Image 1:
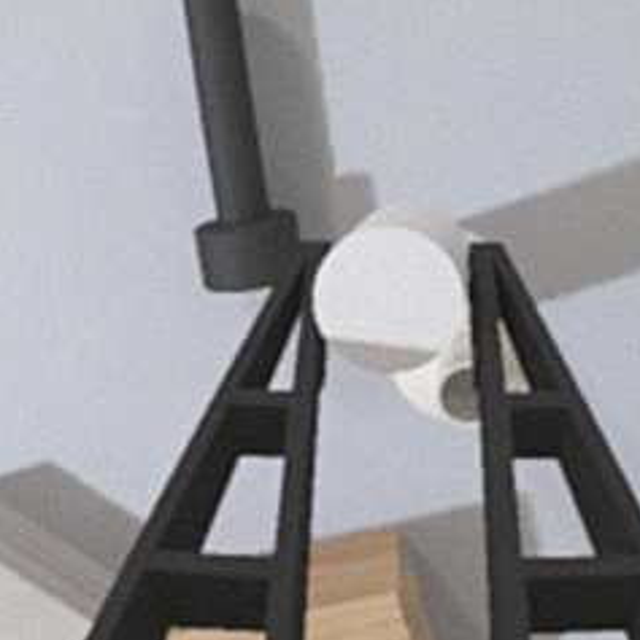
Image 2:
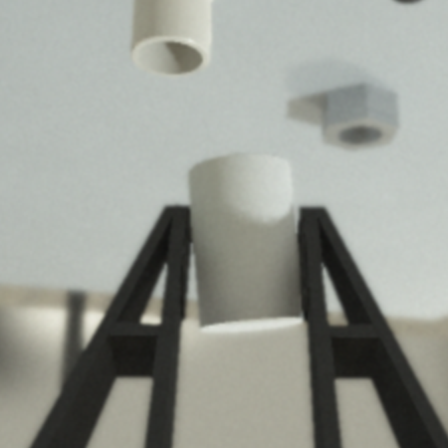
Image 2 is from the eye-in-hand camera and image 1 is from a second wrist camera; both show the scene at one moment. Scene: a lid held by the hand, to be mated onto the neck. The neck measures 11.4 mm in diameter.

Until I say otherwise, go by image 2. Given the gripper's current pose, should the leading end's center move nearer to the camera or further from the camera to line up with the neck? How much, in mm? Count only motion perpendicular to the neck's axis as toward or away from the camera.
22.5 mm nearer

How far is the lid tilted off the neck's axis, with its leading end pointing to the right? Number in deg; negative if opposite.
-6
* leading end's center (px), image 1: (408,262)
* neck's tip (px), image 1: (469,394)
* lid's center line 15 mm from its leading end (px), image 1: (398,282)
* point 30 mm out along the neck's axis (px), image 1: (484,479)
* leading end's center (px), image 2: (238,169)
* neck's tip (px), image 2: (170,58)
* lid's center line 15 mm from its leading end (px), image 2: (246,255)
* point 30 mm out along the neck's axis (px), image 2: (161,261)
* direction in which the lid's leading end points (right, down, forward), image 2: [-0.09, -0.97, 0.23]
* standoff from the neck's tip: 7.7 mm
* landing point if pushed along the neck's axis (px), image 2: (238,127)
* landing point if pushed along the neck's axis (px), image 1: (408,250)

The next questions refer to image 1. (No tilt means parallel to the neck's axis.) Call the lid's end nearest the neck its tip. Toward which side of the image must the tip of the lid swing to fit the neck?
Left

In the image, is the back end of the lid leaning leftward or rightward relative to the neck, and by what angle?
Leftward, 5°
